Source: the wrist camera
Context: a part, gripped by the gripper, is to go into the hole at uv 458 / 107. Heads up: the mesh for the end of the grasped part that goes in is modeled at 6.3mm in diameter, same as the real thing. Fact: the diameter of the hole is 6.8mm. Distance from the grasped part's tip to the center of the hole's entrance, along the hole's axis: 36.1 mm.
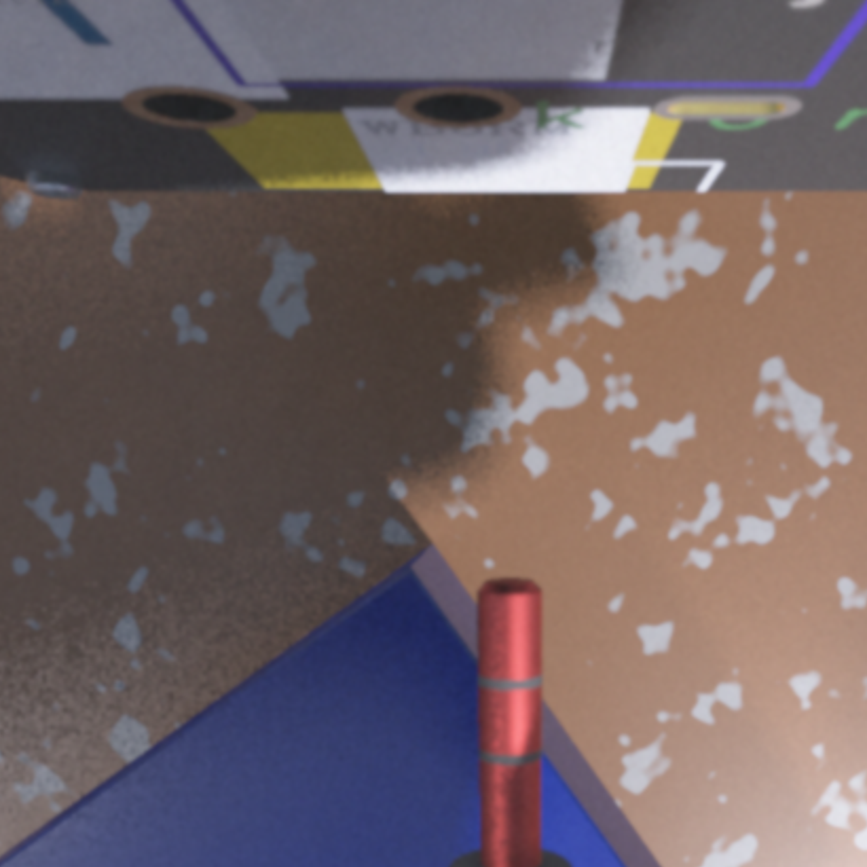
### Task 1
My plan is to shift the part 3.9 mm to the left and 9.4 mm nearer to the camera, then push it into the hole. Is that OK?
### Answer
Yes. It's already straight, so go ahead.
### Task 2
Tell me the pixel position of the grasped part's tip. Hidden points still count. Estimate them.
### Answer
x=509, y=580
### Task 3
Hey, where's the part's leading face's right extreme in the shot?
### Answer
x=532, y=580
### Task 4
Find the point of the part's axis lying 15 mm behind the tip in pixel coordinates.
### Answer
x=510, y=731
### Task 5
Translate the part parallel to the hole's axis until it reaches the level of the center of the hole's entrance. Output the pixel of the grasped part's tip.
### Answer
x=507, y=145
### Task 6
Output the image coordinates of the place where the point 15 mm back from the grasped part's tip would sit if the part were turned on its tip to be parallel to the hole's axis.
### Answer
x=510, y=731
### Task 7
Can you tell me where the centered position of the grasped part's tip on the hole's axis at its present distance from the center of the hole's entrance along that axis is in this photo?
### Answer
x=467, y=594
